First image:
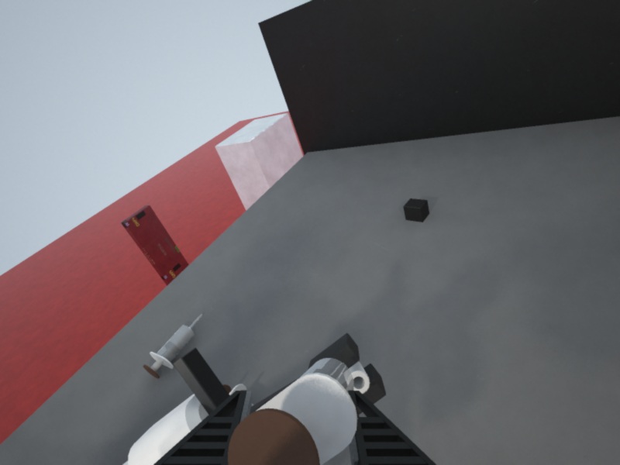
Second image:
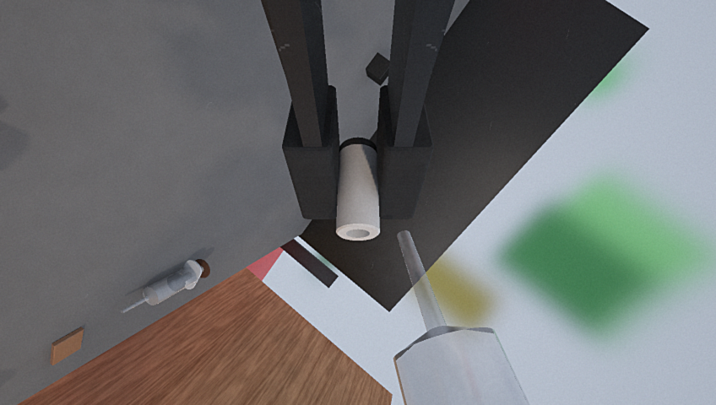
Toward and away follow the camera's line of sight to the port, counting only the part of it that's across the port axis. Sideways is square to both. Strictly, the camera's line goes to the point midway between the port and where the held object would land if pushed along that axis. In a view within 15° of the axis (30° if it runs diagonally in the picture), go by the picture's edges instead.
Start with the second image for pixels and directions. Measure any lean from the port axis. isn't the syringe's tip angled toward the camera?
no

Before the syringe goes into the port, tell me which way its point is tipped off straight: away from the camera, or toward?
Away

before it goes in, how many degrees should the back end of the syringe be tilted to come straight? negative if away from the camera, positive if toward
-13°

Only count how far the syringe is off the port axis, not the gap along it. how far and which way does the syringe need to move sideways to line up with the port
10.6 mm left

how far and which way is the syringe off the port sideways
10.6 mm right

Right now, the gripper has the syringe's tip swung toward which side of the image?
Left

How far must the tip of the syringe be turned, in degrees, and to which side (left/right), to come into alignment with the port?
12 degrees, right

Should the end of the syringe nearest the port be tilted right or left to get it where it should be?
right
